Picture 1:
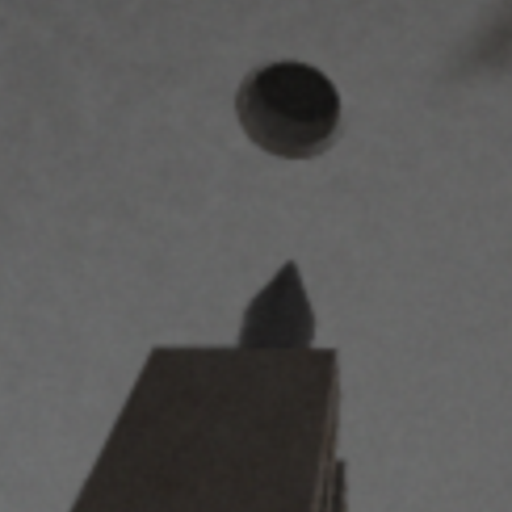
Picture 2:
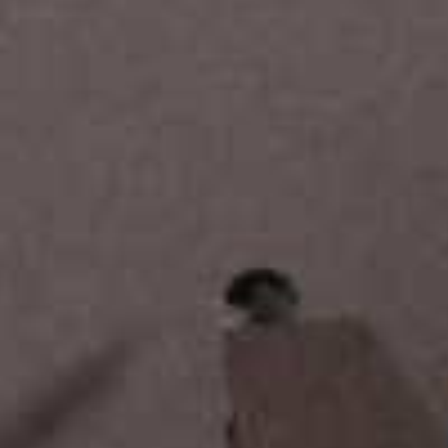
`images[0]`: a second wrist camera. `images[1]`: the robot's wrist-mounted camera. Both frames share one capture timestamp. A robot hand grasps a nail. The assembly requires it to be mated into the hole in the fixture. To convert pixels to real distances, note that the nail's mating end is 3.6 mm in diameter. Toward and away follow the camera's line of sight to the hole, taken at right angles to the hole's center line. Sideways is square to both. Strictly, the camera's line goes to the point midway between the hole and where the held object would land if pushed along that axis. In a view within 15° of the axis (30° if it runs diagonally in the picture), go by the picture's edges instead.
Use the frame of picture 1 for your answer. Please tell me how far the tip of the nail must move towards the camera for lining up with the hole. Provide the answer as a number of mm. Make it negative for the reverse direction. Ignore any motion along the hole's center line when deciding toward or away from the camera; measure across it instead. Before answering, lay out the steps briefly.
Picture 1: tip at [291, 265], hole at [292, 108]
Picture 2: tip at [263, 286], hole at [258, 303]
Let g be the gap along the axis, d the offset away from picture 1's camera, and s the offset to the right in picture 1
s ≈ 2.4 mm
In picture 1 it looks 7.5 mm out along the axis: 0.45 g + 0.89 d - 0.01 s = 7.5
In picture 2 it looks -1.0 mm out along the axis: 0.5 g - 0.72 d - 0.47 s = -1.0
Solving: g = 7.2 mm, d = 4.8 mm
Final answer: 4.8
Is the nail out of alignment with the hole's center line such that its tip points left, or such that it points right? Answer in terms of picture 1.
left
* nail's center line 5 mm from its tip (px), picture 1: [280, 317]
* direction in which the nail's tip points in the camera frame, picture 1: [-0.02, -0.58, 0.82]
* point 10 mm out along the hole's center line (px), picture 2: [280, 376]
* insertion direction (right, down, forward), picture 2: [-0.09, -0.39, 0.92]
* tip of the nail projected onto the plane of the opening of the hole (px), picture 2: [247, 237]
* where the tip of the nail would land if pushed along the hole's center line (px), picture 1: [311, 201]
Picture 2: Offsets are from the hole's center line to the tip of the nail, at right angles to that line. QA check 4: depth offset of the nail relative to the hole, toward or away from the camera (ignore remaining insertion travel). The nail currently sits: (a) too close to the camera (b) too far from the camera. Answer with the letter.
a
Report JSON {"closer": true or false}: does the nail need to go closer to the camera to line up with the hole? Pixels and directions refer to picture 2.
{"closer": false}
